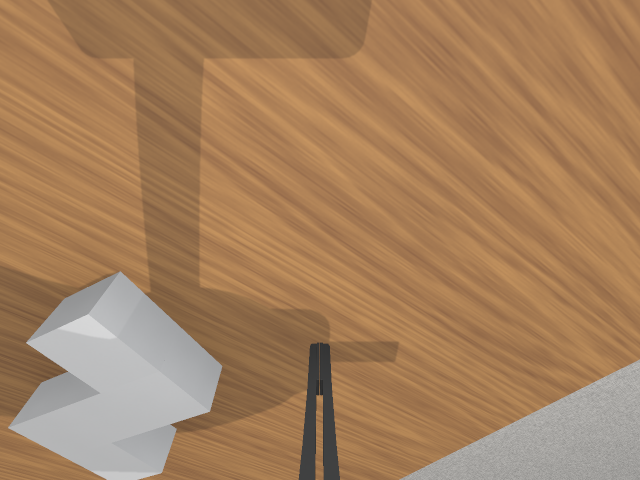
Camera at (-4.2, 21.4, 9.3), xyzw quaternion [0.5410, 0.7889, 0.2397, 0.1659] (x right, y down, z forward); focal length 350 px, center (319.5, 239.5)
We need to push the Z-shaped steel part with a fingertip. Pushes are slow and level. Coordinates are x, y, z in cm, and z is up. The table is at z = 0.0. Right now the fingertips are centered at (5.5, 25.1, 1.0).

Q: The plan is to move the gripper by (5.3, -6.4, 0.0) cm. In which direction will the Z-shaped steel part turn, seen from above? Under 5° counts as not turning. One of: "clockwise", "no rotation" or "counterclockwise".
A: no rotation

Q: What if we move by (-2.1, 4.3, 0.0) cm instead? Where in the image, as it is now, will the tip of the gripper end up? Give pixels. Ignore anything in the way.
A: (453, 343)

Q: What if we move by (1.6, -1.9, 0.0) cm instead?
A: (256, 364)
